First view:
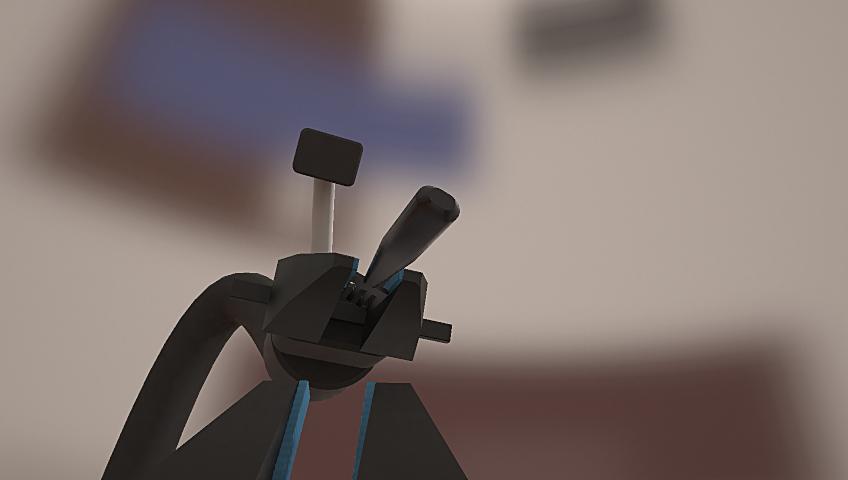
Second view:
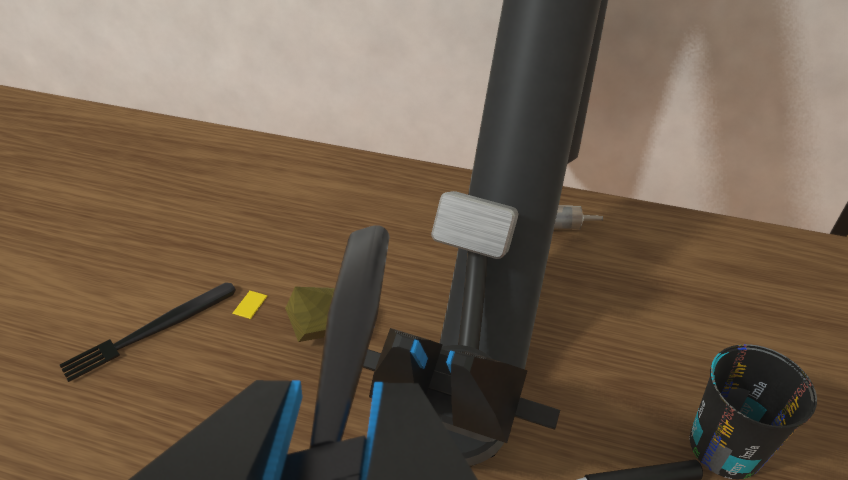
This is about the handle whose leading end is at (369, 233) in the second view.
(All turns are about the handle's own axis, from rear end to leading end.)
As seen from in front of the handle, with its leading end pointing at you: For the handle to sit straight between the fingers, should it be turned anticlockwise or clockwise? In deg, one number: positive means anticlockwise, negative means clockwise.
19
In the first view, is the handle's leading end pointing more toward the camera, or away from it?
Toward
